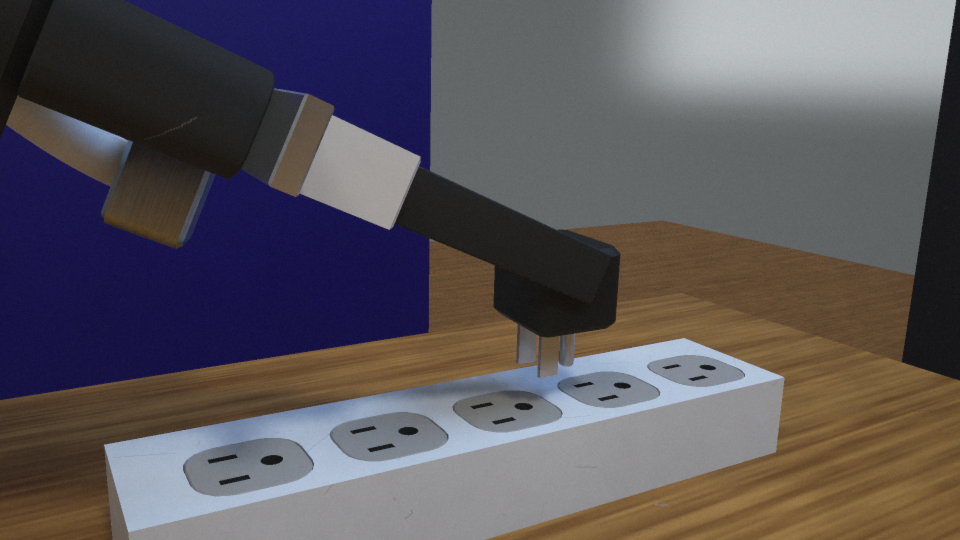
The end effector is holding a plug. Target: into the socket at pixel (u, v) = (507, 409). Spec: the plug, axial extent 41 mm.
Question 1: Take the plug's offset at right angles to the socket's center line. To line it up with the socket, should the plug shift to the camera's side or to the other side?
the camera's side
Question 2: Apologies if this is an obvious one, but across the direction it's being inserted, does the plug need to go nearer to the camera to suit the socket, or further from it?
nearer
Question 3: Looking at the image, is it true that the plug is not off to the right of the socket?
No
